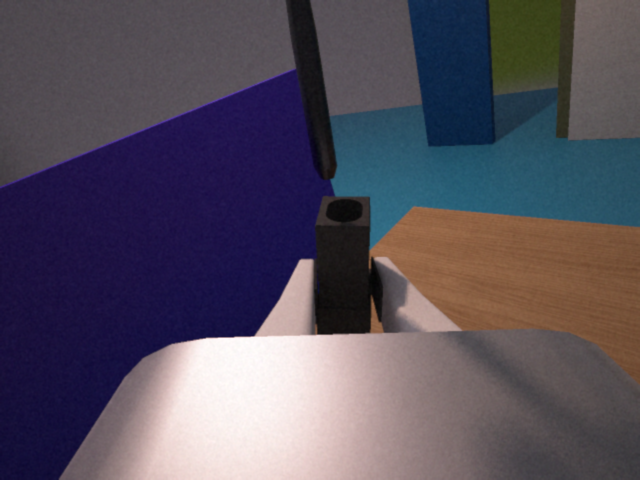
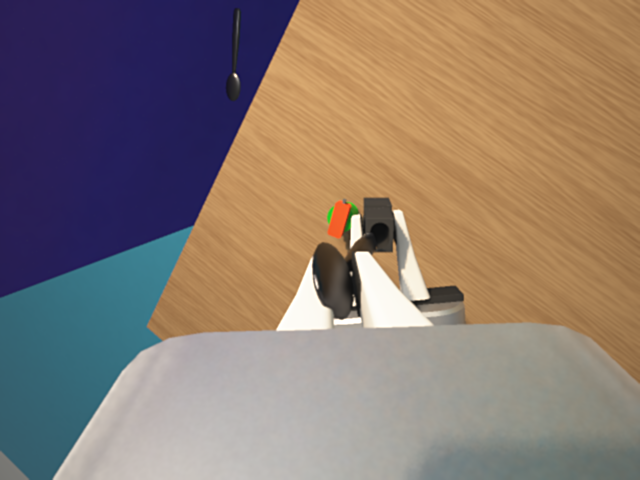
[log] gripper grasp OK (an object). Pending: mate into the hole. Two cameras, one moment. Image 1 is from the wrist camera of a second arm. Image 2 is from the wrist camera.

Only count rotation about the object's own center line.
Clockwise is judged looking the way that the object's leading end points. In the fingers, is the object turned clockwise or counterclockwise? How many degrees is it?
counterclockwise, 21°
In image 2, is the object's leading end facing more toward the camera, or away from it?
away
